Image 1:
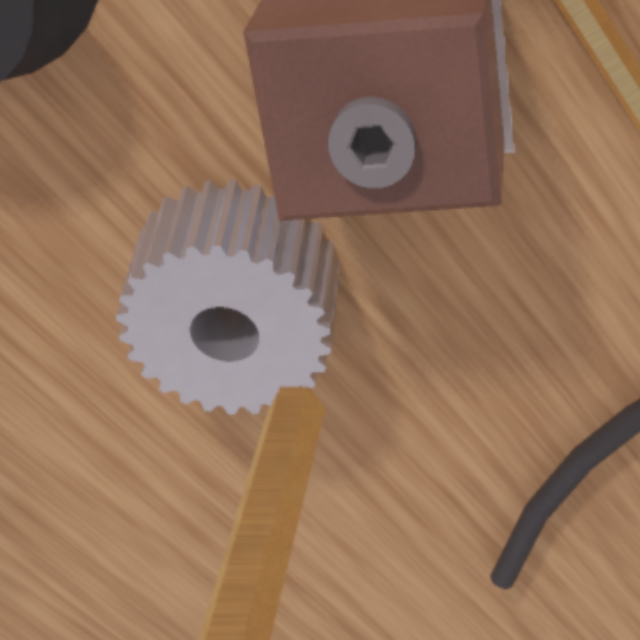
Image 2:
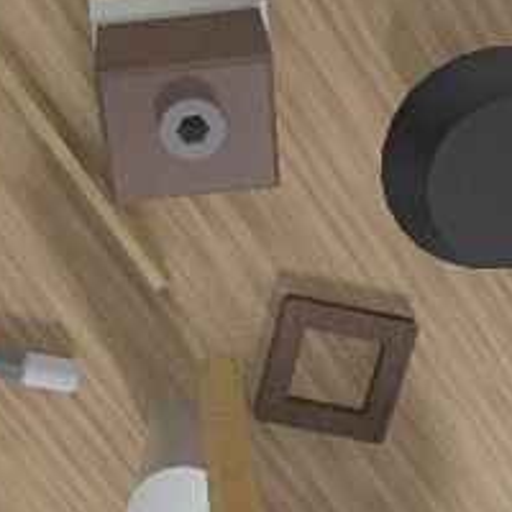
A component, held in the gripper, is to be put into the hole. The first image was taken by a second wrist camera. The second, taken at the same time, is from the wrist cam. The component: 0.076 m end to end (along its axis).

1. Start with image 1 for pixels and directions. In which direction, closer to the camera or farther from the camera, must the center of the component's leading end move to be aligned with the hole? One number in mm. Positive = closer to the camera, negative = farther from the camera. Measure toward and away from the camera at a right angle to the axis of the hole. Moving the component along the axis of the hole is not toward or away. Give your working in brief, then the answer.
Image 1: tip at (297, 406), hole at (371, 146)
Image 2: tip at (218, 364), hole at (192, 130)
Let g be the gap along the axis, d the offset away from image 1's camera, and s the offset to the right in image 1
s ≈ -0.6 mm
In image 1 it looks 29.5 mm out along the axis: 0.36 g + 0.93 d = 29.5
In image 2 it looks 35.3 mm out along the axis: 0.42 g - 0.84 d - 0.35 s = 35.3
Solving: g = 82.8 mm, d = -0.3 mm
Answer: -0.3
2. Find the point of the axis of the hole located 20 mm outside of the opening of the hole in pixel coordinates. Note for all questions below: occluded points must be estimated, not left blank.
(358, 194)
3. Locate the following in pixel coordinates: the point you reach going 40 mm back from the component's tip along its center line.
(236, 630)
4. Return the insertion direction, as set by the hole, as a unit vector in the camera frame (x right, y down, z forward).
[0.00, -0.59, 0.81]
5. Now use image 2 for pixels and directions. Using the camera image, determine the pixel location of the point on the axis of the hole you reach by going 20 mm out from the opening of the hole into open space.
(196, 172)
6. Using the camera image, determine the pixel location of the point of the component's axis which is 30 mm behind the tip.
(232, 500)
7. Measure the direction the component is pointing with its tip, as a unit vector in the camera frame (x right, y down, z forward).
[0.00, -0.51, 0.86]
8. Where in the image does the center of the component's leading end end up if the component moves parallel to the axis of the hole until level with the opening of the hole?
(194, 132)
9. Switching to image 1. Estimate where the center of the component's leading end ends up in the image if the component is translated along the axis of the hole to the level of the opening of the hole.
(368, 143)
